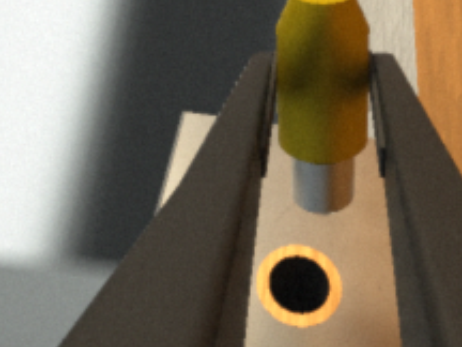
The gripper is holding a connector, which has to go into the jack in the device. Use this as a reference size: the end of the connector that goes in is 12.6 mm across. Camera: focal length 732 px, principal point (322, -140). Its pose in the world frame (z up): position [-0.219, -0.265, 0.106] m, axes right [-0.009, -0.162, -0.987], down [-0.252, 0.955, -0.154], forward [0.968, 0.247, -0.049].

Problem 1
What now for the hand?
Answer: Swing the connector's back end 11 degrees right and 11 degrees toward the camera, pivoting on its leading end. Move the connector 1 mm left and 2 mm toward the camera. Then slide it straight in.
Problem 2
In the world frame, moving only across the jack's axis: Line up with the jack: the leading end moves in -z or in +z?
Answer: +z
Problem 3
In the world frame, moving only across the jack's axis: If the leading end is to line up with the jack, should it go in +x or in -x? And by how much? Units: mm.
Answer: 2 mm -x
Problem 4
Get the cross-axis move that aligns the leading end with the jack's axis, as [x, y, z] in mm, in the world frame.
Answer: [-2.2, 0.4, 1.4]
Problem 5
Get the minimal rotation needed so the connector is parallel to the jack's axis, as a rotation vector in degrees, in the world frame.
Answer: [9, -2, -12]
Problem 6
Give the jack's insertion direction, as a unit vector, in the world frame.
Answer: [0.16, 0.99, 0.00]
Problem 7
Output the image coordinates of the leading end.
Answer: (322, 200)
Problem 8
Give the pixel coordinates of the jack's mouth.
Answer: (299, 283)
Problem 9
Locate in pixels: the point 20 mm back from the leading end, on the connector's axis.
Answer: (322, 108)
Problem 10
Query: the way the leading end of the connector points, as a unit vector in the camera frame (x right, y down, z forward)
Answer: [0.00, 0.98, 0.20]
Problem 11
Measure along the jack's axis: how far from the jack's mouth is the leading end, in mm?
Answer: 22 mm
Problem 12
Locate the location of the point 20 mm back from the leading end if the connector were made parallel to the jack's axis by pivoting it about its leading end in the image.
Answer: (340, 124)
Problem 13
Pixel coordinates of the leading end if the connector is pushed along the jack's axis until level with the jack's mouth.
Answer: (306, 274)
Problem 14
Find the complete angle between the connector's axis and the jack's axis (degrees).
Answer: 15
